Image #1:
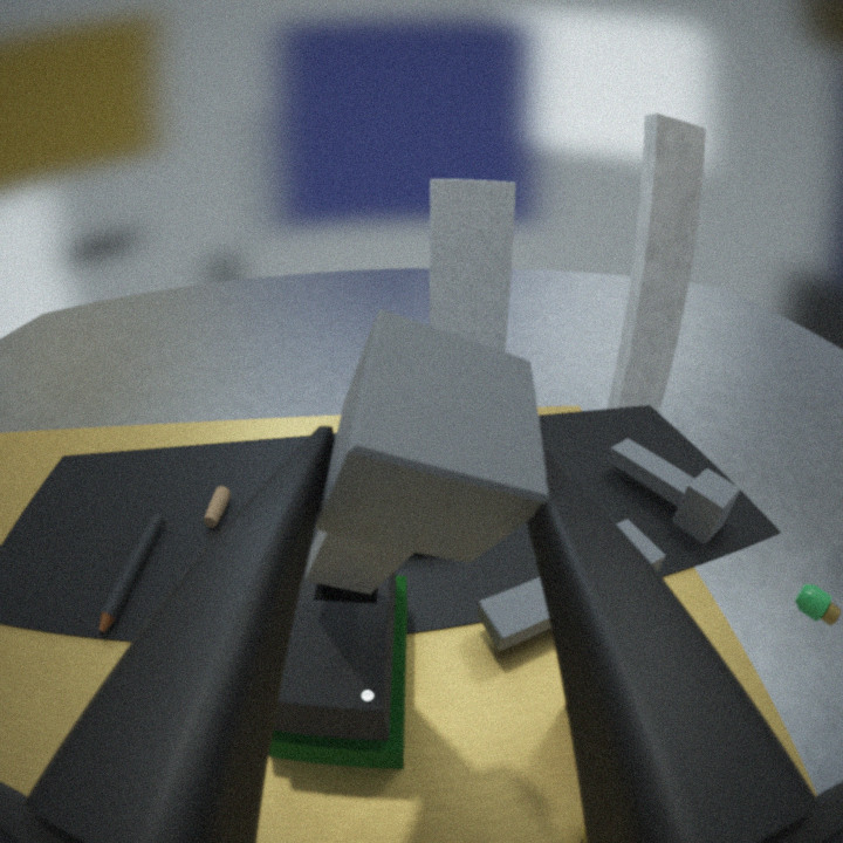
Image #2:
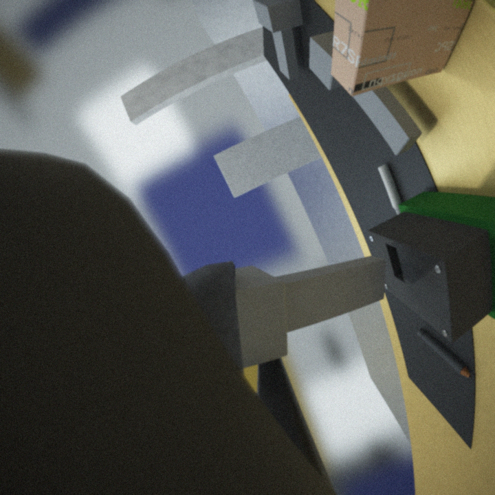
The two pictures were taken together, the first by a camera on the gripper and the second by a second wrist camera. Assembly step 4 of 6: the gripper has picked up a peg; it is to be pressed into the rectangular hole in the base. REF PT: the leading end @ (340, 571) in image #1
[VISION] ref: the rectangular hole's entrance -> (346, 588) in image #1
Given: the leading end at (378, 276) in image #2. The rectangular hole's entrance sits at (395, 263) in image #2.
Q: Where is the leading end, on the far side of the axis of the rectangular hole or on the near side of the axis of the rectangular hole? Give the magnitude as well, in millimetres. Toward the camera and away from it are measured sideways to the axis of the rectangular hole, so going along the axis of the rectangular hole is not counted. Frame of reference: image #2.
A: near side, 4 mm

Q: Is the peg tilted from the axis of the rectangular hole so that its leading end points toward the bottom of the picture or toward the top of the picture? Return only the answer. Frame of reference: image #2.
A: down

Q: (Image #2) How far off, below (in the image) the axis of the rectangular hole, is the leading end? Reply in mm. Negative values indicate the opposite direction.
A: +2

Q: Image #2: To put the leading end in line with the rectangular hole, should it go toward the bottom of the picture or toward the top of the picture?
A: up

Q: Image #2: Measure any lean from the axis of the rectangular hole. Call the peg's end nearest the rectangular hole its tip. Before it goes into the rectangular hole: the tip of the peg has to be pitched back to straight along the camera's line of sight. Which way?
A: Toward the lens

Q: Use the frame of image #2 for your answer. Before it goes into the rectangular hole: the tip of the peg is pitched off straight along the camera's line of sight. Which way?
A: Away from the lens
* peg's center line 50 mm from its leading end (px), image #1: (372, 525)
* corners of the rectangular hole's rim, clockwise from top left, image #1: (318, 574), (379, 576), (376, 603), (313, 600)
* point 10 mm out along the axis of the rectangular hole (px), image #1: (343, 574)
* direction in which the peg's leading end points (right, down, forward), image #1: [-0.35, 0.58, 0.74]
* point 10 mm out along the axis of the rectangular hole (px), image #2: (383, 269)
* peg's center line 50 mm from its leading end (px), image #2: (317, 295)
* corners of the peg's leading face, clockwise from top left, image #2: (371, 256), (385, 259), (384, 297), (371, 292)
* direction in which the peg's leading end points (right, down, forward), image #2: [0.94, -0.14, 0.32]
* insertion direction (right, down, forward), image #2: [0.90, -0.43, -0.10]
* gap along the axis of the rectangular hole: 17 mm
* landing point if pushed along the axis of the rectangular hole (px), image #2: (398, 265)
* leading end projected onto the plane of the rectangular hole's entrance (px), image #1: (345, 597)

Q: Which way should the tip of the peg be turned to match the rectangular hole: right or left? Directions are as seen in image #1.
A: Right

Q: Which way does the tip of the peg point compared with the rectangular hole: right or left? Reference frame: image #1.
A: Left

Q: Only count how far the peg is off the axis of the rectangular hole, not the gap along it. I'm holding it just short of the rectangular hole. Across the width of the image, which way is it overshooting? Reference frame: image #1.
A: To the left.

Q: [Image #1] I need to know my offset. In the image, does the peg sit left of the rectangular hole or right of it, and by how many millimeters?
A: Left of it, 1 mm

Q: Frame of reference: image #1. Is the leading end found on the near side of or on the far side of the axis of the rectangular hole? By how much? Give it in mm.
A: near side, 5 mm

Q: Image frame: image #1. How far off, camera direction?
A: 5 mm too close to the camera.
